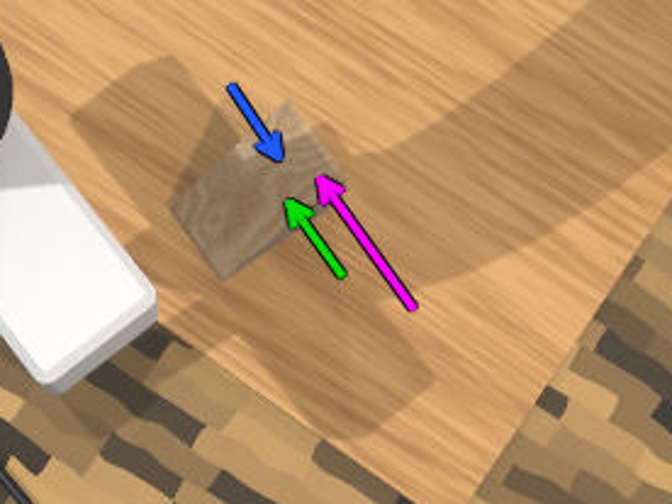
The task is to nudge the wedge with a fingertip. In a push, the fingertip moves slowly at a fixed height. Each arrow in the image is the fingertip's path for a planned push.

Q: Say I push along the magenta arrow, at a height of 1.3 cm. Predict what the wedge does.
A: It slides, and turns counterclockwise by about 30° (seen from above).
